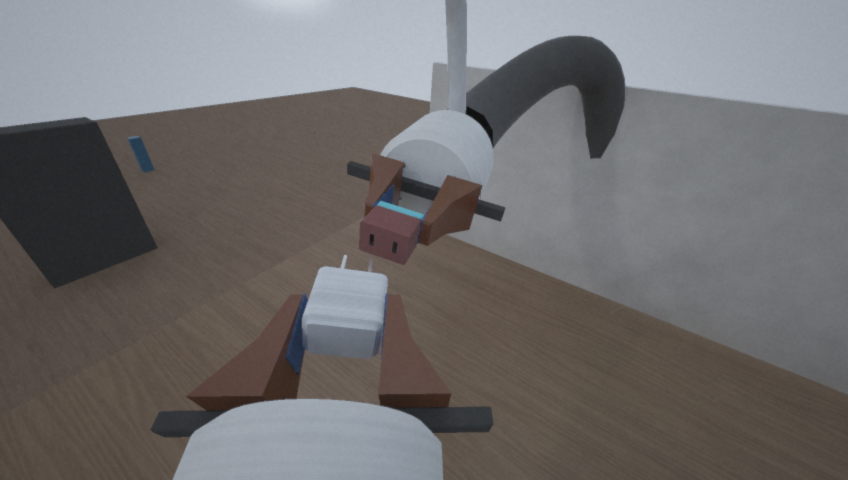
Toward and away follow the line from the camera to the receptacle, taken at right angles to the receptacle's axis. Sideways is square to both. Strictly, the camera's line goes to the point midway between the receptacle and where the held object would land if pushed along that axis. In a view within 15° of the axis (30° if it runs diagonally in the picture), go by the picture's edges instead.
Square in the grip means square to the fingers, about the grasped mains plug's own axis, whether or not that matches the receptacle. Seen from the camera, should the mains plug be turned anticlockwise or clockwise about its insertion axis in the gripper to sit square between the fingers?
Anticlockwise
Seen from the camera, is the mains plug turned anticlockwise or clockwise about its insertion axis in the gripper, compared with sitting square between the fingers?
Clockwise
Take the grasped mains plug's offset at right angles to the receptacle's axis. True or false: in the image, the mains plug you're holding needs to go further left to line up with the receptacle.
False
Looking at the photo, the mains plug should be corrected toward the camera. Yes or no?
Yes
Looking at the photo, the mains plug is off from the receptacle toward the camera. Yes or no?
No
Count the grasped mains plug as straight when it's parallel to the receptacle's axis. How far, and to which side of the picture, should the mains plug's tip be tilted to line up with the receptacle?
18° to the right
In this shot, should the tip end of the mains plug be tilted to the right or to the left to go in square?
It should be tilted to the right.
